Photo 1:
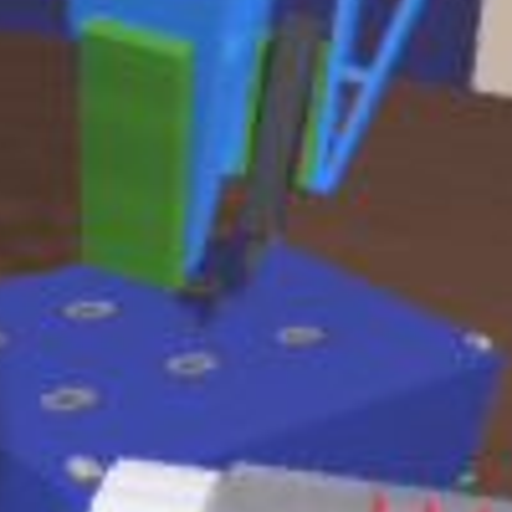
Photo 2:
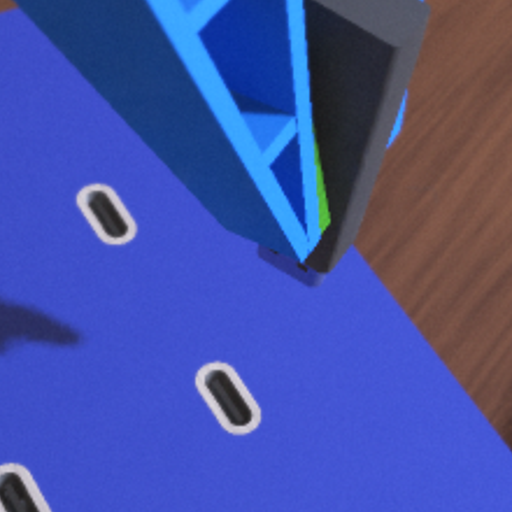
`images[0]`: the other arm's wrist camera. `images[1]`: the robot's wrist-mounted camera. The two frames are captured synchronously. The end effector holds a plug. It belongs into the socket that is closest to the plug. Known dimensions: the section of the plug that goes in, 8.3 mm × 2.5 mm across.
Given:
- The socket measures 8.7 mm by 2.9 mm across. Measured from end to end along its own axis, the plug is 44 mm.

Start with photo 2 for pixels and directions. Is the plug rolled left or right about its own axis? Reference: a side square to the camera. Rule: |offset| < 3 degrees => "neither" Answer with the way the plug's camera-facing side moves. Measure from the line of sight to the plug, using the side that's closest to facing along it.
left
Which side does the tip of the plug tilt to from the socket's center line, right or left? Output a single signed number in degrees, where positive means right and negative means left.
-4
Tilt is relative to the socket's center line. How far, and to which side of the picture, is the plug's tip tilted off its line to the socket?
4° to the left
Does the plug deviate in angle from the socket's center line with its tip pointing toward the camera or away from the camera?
away
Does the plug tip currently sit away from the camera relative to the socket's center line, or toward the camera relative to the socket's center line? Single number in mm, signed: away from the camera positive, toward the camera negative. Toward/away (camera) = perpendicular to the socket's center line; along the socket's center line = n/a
4.3
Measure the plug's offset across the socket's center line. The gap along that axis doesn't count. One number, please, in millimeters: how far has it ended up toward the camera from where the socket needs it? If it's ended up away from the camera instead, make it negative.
-4.3 mm
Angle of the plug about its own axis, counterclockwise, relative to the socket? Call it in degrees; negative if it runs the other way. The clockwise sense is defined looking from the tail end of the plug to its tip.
27
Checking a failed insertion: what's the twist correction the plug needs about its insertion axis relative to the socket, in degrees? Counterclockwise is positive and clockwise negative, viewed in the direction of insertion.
-27°
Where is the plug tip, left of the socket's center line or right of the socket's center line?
right
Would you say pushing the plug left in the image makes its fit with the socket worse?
No
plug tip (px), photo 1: [252, 262]
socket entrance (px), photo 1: [192, 364]
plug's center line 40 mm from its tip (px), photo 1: [298, 46]
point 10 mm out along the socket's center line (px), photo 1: [204, 313]
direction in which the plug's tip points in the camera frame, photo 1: [-0.18, 0.79, 0.59]
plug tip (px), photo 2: [289, 266]
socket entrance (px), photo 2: [228, 397]
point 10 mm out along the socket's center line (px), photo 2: [230, 355]
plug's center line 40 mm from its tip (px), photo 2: [354, 27]
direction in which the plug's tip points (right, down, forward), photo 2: [-0.30, 0.57, 0.76]
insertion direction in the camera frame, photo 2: [-0.22, 0.62, 0.75]
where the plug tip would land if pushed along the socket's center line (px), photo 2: [278, 369]
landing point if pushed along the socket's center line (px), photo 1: [223, 380]
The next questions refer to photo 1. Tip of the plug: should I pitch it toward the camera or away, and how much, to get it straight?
Toward, 5°
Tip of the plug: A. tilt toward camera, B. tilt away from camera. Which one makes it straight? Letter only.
A
